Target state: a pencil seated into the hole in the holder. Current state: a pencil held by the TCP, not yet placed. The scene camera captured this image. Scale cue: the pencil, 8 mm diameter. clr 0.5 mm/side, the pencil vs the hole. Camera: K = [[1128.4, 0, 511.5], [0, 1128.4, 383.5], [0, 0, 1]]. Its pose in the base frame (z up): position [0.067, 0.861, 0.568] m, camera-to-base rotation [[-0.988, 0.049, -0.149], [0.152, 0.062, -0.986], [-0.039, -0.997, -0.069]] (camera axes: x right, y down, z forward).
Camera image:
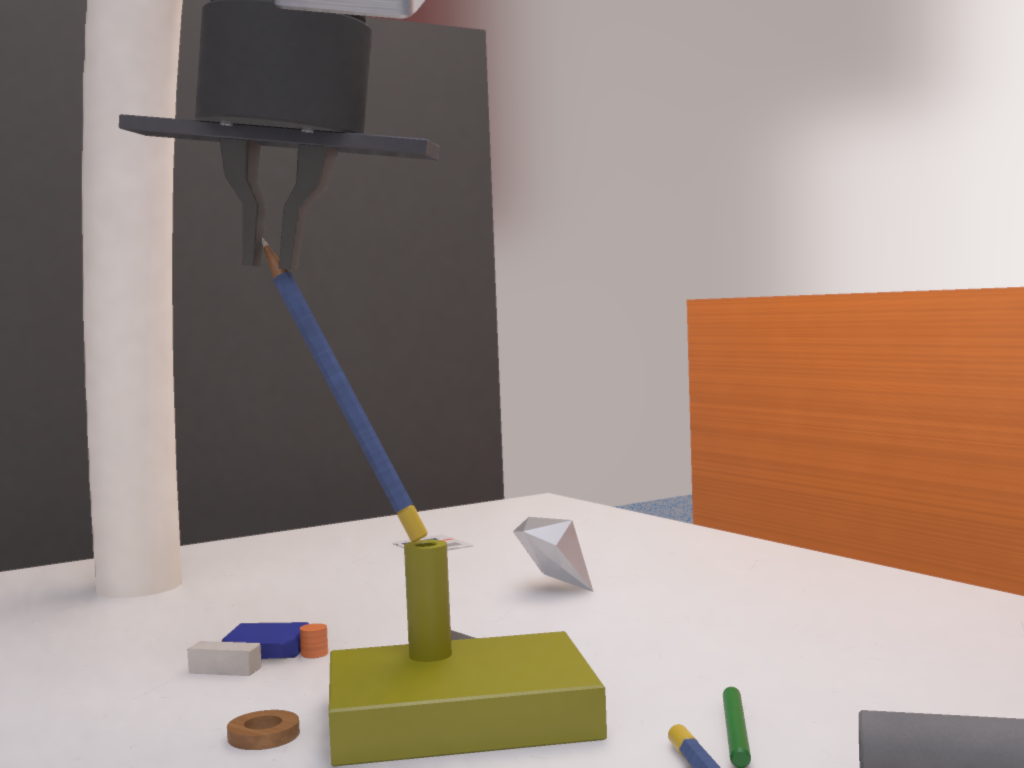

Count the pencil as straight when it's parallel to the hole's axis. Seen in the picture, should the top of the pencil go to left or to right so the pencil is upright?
right
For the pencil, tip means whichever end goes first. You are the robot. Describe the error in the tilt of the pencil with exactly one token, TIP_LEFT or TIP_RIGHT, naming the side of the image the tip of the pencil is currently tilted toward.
TIP_RIGHT
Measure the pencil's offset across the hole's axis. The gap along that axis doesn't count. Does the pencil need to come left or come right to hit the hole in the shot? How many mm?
Right, 2.0 mm
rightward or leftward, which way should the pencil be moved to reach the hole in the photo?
rightward
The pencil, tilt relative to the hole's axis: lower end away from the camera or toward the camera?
Toward
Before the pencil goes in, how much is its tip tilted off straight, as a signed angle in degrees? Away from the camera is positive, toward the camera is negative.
-9°
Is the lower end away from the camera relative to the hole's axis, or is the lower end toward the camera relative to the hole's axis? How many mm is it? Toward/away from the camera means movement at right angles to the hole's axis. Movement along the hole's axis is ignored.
Toward, 2.1 mm
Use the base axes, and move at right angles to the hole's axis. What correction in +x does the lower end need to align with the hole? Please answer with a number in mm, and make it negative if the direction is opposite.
-2.1
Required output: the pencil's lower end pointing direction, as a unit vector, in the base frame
[-0.42, 0.17, -0.89]
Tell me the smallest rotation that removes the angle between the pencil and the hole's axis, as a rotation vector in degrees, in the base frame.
[-10, -25, 0]
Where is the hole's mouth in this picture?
(425, 544)
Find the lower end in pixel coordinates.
(420, 539)
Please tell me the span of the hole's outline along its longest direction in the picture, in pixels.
21 px
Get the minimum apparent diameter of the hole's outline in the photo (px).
4 px
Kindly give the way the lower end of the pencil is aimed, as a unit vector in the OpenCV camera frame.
[0.47, 0.88, -0.04]
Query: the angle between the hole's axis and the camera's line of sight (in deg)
78 degrees
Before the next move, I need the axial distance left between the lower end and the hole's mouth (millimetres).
2.8 mm
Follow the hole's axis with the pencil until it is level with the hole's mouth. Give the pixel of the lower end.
(420, 545)
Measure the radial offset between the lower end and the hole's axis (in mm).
2.9 mm
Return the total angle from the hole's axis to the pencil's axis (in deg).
27 degrees
